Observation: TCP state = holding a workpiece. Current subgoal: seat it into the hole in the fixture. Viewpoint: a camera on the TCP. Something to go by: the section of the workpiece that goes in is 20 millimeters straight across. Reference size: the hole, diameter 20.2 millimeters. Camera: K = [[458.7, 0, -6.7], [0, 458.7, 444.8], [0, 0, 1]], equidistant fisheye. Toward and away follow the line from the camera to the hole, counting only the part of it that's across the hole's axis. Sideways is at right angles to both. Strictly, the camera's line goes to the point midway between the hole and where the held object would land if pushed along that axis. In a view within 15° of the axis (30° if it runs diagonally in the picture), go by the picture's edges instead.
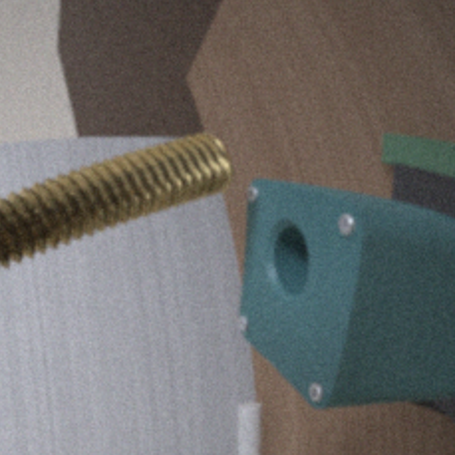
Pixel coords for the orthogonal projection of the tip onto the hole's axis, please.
(244, 258)

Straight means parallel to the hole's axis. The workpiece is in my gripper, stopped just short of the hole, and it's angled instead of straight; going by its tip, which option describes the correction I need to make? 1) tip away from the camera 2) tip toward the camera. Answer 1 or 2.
2

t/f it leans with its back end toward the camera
true

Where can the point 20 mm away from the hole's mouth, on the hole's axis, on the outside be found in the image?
(227, 258)

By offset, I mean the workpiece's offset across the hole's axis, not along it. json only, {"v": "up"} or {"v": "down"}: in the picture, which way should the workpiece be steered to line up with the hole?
{"v": "down"}

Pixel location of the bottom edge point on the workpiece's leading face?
(222, 189)

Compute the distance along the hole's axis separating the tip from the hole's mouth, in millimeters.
14.4

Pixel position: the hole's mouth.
(285, 260)

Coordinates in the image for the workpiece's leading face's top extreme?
(205, 135)

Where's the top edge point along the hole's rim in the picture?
(286, 226)

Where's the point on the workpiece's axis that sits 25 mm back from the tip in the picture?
(147, 181)

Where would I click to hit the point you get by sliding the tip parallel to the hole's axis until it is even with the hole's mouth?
(254, 165)

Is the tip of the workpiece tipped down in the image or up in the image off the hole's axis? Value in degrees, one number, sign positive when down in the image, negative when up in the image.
-16

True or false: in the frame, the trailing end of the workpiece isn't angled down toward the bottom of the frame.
False

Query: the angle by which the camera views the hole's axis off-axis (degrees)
57

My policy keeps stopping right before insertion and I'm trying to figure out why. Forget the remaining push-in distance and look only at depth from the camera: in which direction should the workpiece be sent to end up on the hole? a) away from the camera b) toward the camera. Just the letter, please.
b

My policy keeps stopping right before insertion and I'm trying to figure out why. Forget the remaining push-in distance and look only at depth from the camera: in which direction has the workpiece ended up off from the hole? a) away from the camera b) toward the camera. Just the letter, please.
a

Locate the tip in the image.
(214, 162)

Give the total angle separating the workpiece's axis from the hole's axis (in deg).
19
